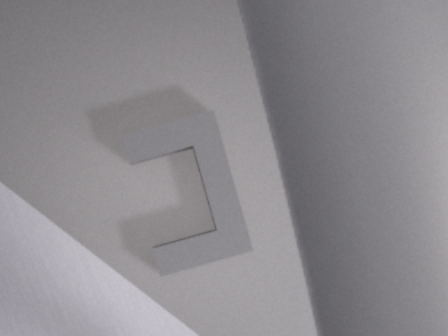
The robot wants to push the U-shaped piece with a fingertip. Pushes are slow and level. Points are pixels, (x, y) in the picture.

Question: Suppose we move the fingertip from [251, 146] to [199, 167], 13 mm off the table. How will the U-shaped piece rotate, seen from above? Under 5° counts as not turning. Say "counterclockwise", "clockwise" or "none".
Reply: counterclockwise
